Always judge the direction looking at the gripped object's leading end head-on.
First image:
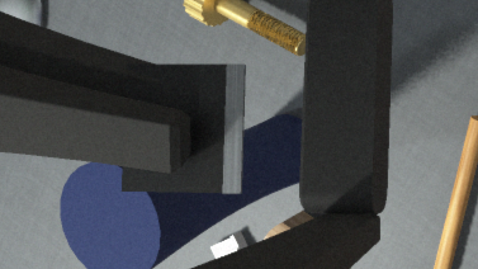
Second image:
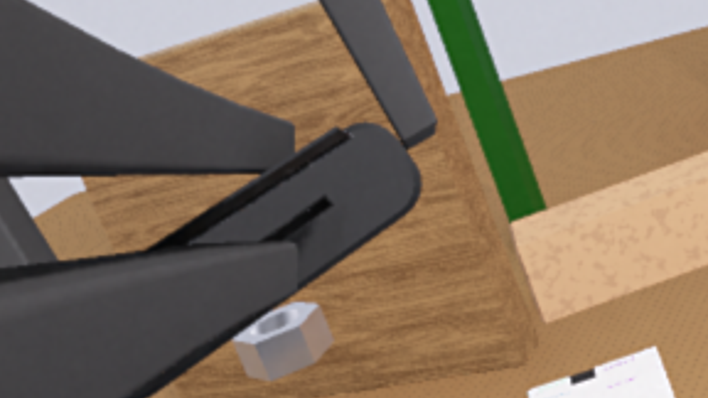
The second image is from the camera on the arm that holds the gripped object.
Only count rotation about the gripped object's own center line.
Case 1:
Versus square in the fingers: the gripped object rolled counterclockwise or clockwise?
Clockwise
